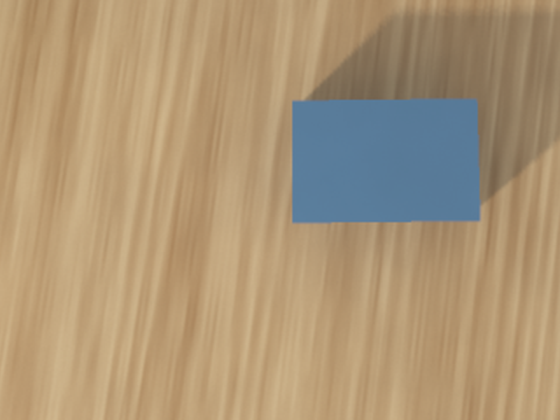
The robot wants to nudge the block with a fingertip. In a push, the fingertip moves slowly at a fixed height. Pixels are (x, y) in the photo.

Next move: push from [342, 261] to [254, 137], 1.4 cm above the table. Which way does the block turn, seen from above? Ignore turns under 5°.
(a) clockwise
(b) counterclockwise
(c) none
a
